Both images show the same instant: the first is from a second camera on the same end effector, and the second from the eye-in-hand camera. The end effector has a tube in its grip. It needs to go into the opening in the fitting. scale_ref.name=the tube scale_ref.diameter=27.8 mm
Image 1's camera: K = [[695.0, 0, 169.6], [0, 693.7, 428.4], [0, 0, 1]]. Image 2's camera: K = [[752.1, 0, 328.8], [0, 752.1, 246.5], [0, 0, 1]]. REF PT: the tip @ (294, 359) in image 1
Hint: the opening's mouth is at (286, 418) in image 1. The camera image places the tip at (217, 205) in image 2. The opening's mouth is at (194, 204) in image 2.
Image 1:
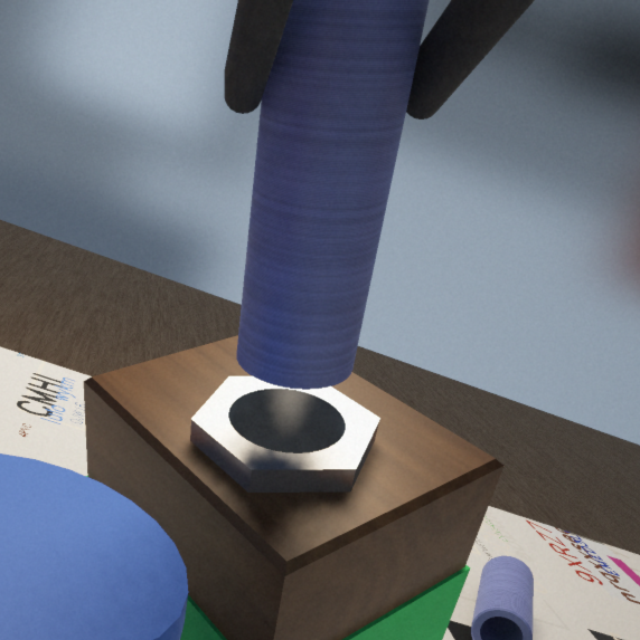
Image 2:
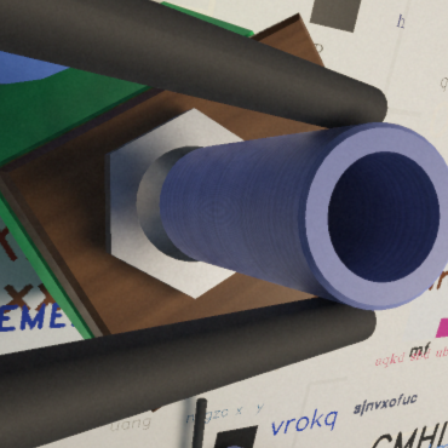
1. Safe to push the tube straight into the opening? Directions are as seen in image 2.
Yes. It's lined up and straight, so slide it straight in.
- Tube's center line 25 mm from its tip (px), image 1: (309, 260)
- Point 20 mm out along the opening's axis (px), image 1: (297, 348)
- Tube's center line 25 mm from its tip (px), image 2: (257, 207)
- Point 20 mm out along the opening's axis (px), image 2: (220, 206)
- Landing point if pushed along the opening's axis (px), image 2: (196, 203)
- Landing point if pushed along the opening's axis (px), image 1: (285, 417)
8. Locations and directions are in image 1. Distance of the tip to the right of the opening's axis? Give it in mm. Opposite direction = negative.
-0.3
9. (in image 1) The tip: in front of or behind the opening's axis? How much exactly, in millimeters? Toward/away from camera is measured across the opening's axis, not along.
0.4 mm behind
